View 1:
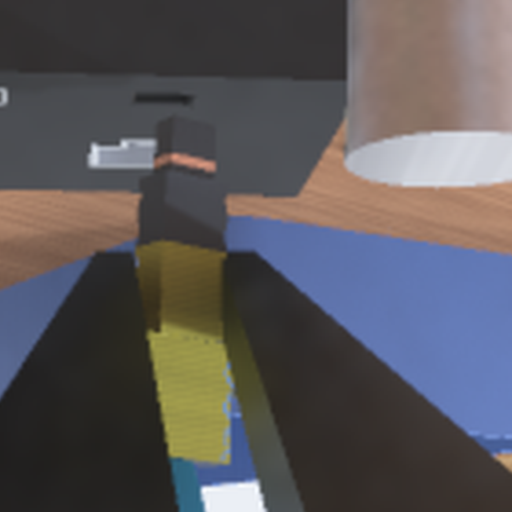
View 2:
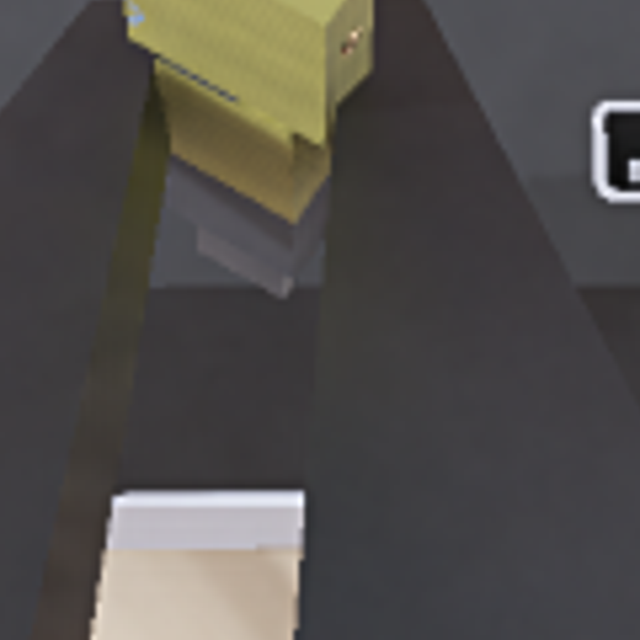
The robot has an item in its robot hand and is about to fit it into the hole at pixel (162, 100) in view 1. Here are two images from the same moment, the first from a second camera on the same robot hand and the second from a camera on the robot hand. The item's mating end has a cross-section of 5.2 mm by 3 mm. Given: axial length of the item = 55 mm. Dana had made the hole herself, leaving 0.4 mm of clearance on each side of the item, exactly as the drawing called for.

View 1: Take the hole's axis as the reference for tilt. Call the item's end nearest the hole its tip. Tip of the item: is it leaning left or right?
Right.

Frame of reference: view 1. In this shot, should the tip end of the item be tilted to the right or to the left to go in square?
It should be tilted to the left.

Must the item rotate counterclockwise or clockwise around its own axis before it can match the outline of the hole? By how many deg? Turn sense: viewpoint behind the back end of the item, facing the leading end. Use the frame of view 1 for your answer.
Counterclockwise, 31°

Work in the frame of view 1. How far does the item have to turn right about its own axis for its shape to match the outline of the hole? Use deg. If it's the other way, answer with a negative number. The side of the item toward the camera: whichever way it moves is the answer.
-31

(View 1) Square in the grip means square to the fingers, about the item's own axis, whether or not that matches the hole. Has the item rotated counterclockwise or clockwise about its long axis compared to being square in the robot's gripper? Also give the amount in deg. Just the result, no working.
Clockwise, 31°

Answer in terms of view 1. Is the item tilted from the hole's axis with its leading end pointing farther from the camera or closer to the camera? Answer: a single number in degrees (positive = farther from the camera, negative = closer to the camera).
1

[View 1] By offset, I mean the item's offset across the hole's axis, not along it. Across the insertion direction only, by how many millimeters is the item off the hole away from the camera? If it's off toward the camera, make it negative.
-8.1 mm

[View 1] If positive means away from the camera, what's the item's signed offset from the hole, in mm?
-8.1 mm
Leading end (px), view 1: (185, 123)
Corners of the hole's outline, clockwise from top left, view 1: (135, 93), (192, 95), (189, 106), (133, 104)
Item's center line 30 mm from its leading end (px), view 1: (174, 424)
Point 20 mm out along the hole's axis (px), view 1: (161, 286)
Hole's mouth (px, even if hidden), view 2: (297, 151)
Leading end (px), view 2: (256, 253)
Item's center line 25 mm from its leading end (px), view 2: (248, 26)
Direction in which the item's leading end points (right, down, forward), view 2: [-0.05, 0.51, 0.86]
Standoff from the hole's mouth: 5.1 mm
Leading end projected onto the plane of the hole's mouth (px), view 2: (261, 291)
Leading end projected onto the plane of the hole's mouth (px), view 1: (186, 75)
